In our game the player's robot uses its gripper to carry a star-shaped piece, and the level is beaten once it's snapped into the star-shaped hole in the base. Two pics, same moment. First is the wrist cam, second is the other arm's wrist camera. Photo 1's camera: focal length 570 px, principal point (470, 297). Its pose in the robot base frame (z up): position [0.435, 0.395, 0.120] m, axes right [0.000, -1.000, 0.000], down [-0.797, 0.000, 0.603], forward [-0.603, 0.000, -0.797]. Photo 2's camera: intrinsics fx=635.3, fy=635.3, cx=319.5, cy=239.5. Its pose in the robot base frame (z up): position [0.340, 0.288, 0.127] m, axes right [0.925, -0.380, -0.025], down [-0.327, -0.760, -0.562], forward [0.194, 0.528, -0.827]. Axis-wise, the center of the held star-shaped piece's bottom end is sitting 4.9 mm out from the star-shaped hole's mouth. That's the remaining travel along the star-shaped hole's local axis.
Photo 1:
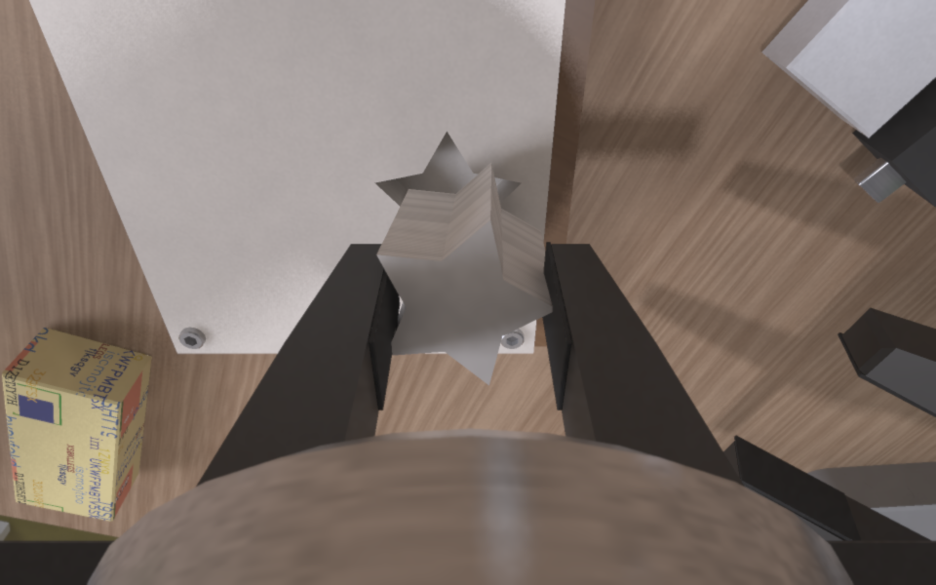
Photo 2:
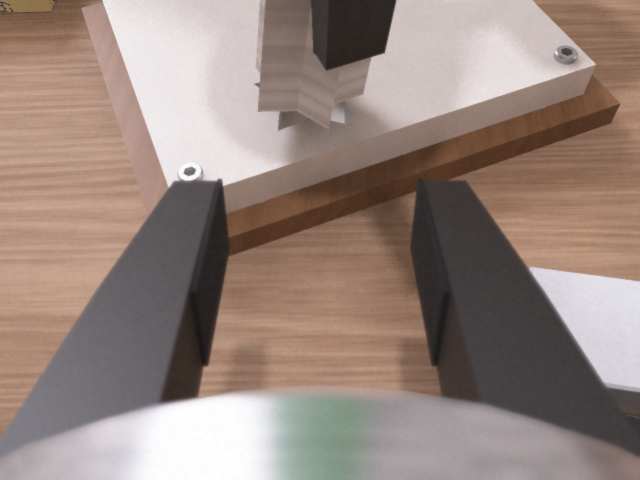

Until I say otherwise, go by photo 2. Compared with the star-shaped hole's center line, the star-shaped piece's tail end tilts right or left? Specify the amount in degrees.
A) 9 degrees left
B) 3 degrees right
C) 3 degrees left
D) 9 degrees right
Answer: D
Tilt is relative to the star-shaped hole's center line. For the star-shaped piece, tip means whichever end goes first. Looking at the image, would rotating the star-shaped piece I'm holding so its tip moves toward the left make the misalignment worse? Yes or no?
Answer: Yes
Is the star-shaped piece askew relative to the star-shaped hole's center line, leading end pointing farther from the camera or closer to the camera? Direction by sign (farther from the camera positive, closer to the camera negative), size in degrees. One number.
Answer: -6
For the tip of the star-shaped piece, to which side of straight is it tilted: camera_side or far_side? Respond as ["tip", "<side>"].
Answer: ["tip", "camera_side"]
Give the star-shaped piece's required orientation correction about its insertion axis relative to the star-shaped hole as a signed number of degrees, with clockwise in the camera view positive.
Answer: -17°
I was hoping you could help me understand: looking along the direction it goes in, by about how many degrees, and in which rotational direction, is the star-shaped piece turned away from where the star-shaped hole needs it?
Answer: 17° clockwise
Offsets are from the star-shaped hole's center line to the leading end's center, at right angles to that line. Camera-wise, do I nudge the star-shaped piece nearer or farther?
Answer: farther
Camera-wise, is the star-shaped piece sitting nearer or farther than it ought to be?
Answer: nearer
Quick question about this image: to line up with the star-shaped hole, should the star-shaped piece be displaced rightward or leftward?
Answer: It should be displaced rightward.
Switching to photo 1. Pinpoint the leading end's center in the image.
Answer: (468, 230)
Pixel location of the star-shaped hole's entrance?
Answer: (448, 204)
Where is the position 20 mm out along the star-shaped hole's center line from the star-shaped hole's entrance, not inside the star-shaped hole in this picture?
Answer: (445, 259)
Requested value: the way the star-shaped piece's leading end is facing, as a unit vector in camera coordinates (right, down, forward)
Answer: [0.04, -0.45, 0.89]
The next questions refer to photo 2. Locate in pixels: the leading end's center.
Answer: (304, 91)
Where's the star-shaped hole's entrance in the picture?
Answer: (311, 92)
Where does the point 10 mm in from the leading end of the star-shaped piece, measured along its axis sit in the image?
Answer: (309, 55)
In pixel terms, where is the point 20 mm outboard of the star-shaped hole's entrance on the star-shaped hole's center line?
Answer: (308, 24)
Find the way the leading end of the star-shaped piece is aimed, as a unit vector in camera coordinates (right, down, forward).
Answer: [-0.13, 0.64, 0.76]
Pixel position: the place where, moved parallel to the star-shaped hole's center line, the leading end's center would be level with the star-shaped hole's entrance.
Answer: (305, 106)
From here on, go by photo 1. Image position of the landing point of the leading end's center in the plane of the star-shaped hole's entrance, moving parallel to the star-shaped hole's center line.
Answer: (468, 218)
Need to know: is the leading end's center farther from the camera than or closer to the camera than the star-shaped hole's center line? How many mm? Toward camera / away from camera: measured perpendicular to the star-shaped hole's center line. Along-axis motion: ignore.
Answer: Farther, 3.0 mm
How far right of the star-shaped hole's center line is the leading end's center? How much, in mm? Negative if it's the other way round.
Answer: 4.2
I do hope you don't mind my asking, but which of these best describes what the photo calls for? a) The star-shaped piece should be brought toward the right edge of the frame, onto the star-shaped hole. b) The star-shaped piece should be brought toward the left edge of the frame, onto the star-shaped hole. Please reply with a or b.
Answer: b
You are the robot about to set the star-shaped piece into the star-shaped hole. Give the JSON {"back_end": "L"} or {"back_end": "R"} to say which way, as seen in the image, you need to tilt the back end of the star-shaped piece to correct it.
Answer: {"back_end": "R"}
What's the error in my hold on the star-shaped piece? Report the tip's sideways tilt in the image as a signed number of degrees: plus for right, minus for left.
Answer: 3°
